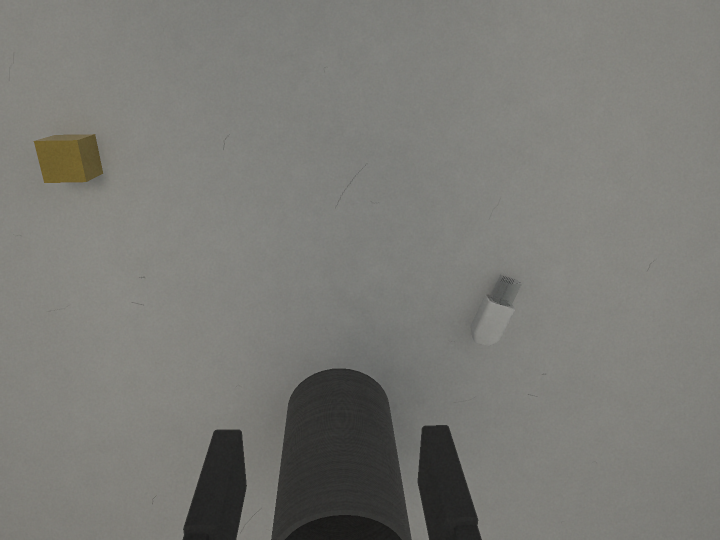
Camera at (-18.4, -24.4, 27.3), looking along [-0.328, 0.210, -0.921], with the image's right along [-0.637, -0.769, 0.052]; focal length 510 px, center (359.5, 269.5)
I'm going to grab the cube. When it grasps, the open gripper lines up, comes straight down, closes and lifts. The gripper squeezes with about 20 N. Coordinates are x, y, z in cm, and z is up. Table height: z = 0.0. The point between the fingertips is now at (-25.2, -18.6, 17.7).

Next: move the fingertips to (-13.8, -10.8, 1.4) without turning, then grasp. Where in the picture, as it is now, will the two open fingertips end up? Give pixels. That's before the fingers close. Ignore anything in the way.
(19, 167) and (106, 167)

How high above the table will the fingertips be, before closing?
1.4 cm

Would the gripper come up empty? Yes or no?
No

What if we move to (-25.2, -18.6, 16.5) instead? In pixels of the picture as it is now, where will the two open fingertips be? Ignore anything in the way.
(252, 425) and (412, 421)

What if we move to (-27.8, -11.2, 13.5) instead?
(167, 524) and (284, 520)
